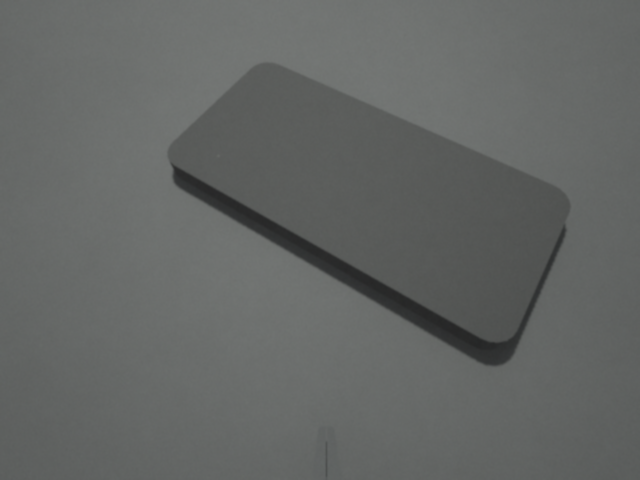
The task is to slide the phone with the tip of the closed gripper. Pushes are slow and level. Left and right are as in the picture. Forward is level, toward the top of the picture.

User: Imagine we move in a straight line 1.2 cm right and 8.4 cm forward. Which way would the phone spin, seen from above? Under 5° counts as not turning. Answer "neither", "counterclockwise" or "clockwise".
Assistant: neither
